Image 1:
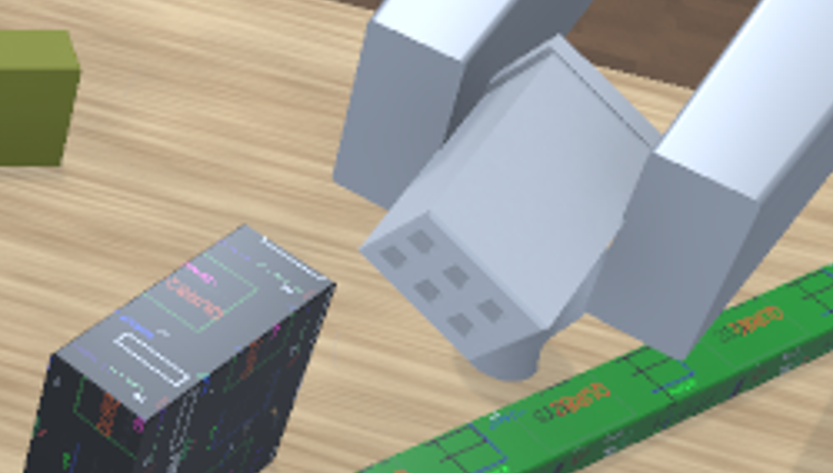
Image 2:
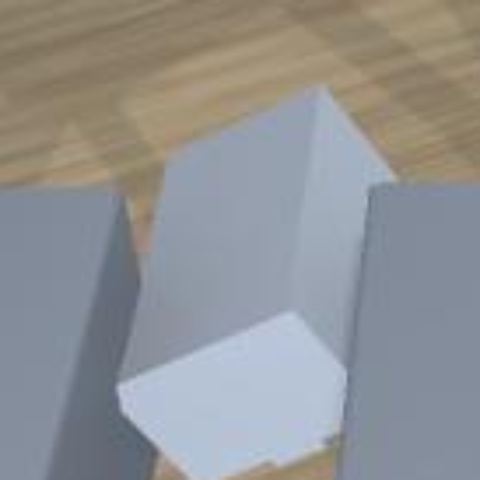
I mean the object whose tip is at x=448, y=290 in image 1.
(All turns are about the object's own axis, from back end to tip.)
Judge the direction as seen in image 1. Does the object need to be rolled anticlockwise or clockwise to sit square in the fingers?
Anticlockwise
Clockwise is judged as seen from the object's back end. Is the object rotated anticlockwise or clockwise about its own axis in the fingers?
Anticlockwise
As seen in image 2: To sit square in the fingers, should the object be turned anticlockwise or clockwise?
Clockwise
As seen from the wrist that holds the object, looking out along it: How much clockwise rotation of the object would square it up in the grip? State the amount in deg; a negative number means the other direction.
28
